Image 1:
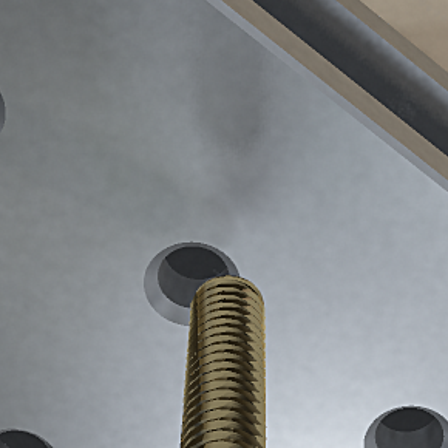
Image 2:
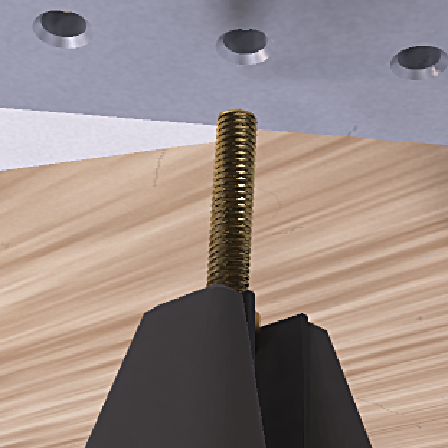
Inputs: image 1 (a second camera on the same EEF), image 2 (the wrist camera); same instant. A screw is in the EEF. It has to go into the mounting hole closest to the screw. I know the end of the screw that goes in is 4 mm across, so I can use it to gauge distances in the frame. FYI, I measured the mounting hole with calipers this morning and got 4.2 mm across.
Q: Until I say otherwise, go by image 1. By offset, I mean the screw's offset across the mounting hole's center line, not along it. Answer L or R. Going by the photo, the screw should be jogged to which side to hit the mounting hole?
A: L

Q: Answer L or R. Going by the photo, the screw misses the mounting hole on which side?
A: R

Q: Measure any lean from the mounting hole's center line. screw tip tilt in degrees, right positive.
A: -3

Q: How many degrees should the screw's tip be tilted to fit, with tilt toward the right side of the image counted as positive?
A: 3°

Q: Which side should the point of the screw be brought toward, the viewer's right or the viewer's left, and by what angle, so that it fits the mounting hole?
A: The viewer's right, 3°

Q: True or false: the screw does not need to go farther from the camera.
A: False

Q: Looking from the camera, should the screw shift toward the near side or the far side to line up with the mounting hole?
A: Far side
